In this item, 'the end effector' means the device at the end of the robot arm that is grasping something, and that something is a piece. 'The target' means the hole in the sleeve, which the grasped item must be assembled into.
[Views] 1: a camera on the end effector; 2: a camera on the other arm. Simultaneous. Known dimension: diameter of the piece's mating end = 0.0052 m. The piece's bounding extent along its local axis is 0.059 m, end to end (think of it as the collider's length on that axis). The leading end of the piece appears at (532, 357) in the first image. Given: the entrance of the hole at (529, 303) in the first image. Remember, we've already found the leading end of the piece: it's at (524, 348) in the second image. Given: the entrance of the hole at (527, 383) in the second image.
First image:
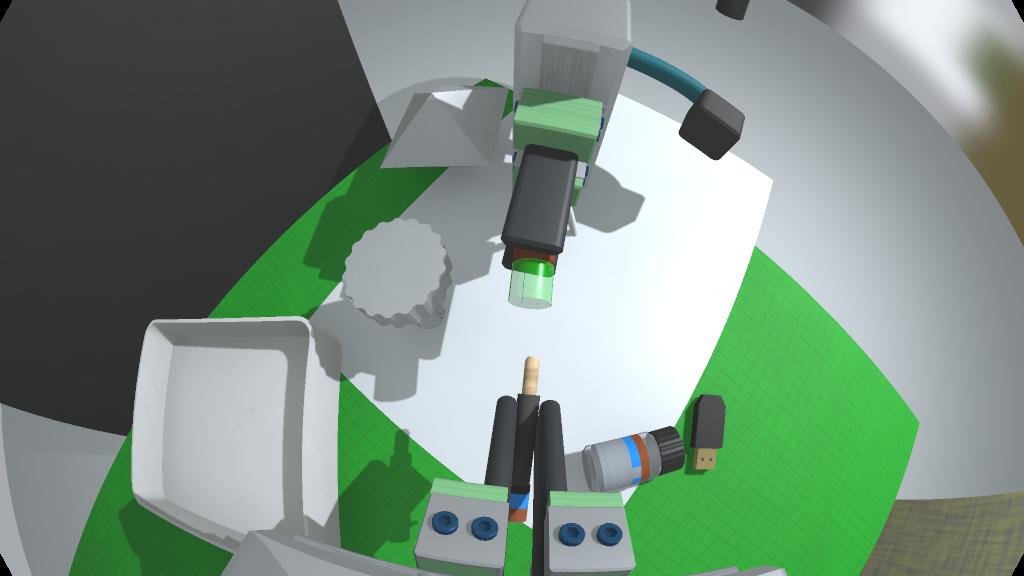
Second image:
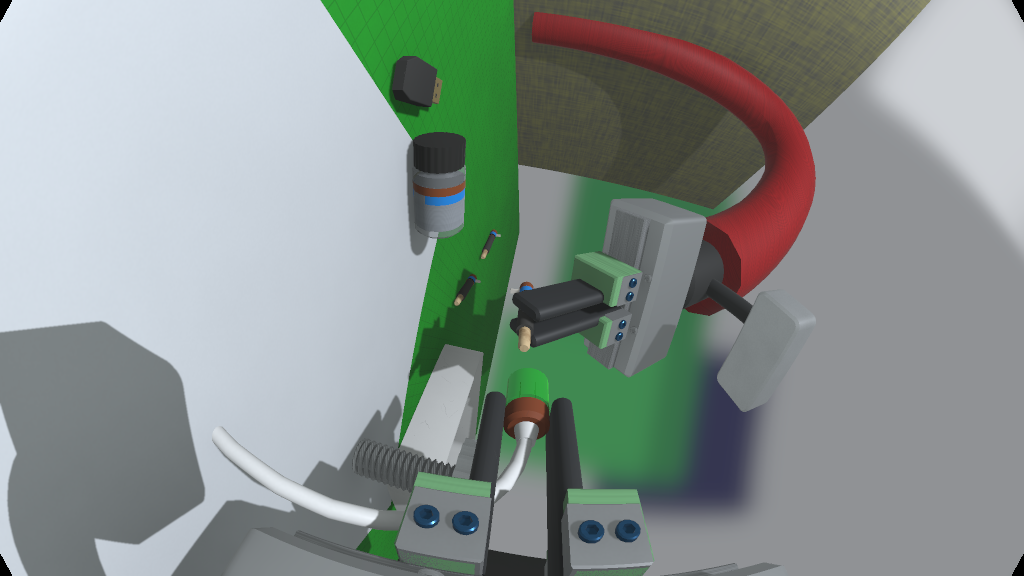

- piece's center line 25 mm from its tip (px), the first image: (525, 427)
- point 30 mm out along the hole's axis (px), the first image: (521, 386)
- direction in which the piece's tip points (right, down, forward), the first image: [0.11, -0.95, 0.30]
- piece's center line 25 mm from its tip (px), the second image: (525, 318)
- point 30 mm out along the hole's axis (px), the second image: (529, 340)
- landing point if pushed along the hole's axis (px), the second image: (522, 377)
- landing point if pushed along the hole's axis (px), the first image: (537, 305)
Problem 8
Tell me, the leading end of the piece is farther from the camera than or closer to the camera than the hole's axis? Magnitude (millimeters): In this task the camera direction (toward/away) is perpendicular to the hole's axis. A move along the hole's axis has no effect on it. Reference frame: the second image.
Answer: 3.2 mm closer
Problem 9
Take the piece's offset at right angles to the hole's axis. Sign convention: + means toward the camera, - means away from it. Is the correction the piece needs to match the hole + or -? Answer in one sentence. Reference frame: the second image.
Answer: The correction is -.
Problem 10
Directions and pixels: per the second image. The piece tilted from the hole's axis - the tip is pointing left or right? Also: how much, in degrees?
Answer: 0°
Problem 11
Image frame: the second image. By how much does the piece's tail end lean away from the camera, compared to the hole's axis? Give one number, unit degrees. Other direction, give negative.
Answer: 0
